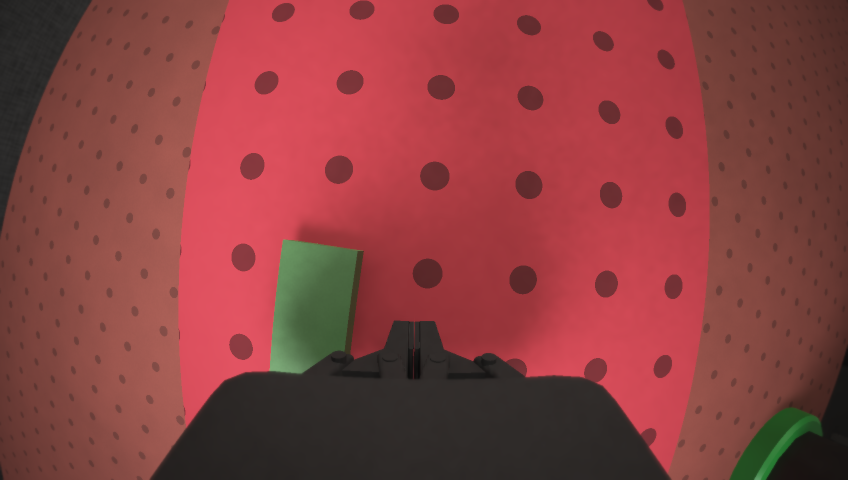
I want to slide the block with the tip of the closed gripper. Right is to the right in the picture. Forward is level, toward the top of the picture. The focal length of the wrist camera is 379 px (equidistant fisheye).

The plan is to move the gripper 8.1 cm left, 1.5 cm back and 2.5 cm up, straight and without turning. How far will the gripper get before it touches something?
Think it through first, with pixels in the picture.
Path of the gripper's tip: (414, 338) to (188, 382)
Height above the table: 0.6 cm to 3.1 cm
After 1.8 cm, a finger hits the block at (345, 335).
Answer: About 1.8 cm

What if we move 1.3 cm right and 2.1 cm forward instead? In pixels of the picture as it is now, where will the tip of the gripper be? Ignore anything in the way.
(449, 283)

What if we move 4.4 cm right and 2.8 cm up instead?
(553, 354)
